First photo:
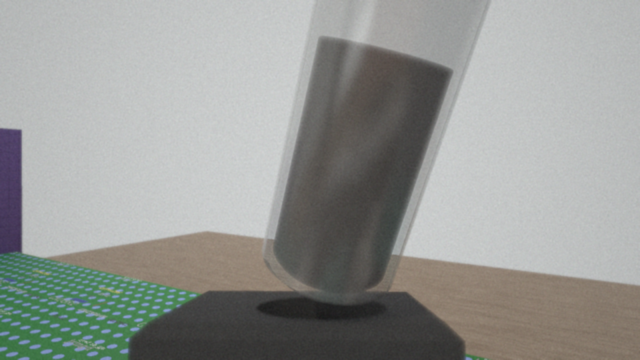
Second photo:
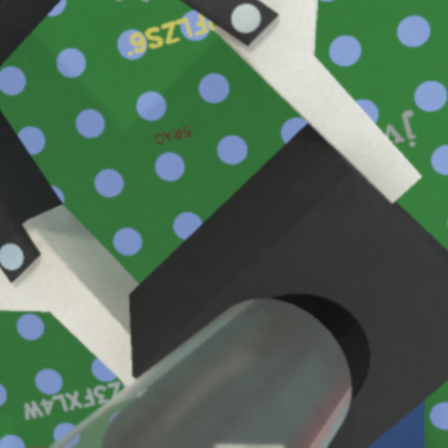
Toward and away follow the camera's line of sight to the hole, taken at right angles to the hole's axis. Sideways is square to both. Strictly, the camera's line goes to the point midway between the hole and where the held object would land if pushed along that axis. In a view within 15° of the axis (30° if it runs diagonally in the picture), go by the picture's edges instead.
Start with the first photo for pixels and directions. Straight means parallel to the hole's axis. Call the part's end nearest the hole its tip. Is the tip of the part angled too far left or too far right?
Too far left
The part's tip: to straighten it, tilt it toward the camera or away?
Toward, by 28°.
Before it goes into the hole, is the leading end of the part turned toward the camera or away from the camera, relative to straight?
away
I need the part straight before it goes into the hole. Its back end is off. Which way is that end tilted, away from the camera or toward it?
Toward the camera.
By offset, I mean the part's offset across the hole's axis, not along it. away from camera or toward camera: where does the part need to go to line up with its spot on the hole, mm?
away from camera, 5.2 mm
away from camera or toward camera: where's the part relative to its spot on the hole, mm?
toward camera, 5.2 mm
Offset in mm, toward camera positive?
5.2 mm
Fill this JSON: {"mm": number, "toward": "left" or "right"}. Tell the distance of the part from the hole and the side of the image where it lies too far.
{"mm": 0.8, "toward": "right"}
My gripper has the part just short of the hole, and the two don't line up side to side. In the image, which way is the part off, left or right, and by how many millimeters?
Right, 0.8 mm
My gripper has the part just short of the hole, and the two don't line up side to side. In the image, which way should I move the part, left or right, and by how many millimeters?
Left, 0.8 mm
